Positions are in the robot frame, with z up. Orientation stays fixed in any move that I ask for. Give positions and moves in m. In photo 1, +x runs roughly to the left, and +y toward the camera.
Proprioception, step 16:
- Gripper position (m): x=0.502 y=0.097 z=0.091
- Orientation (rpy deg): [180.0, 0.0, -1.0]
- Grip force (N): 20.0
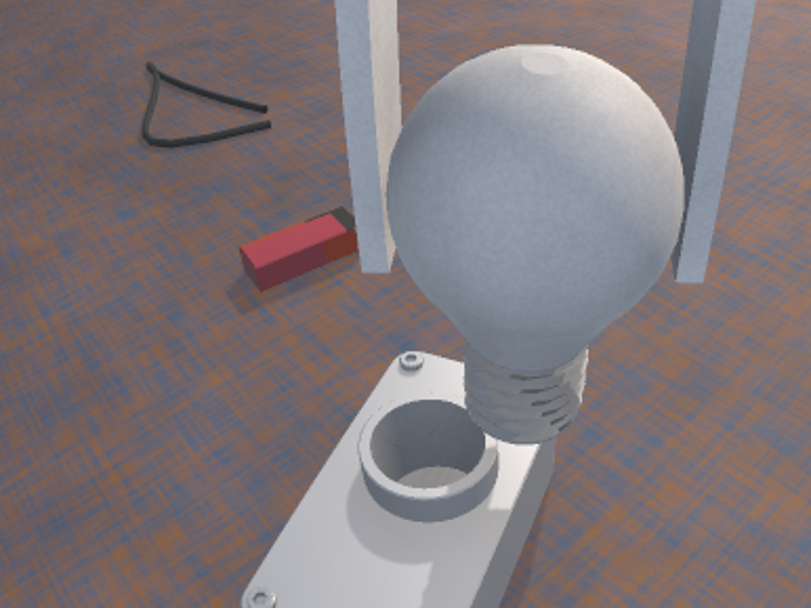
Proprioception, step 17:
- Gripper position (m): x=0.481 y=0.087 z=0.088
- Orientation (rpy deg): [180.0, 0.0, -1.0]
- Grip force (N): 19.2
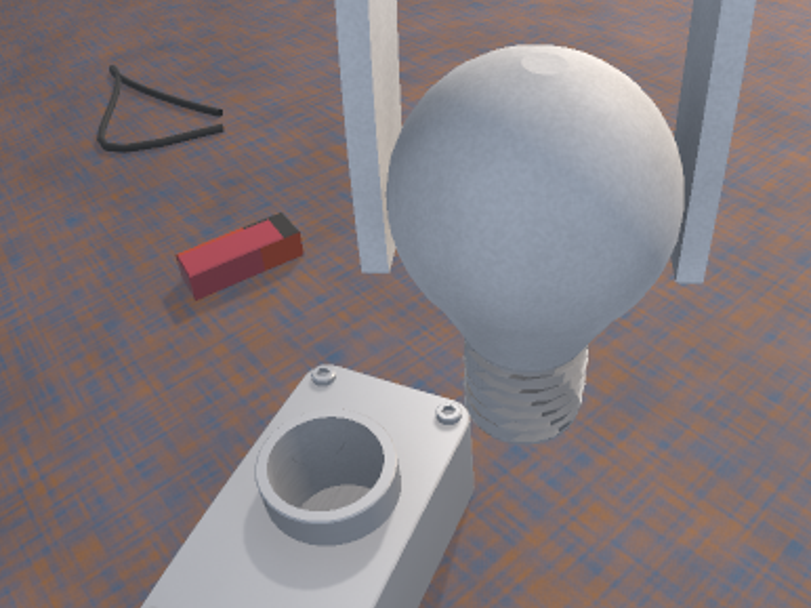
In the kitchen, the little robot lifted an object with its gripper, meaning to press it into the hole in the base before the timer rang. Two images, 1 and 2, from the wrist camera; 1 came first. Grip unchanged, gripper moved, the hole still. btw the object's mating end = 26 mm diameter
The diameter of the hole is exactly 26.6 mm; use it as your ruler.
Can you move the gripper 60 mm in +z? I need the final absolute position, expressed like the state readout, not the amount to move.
x=0.481 y=0.087 z=0.148

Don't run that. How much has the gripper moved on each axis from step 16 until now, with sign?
x=-0.021 y=-0.010 z=-0.003
